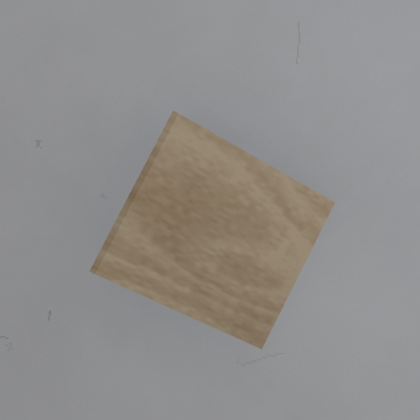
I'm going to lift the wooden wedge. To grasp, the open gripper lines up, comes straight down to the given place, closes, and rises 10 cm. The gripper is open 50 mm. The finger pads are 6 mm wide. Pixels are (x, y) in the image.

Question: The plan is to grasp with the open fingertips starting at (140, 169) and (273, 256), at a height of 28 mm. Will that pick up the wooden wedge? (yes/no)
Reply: no
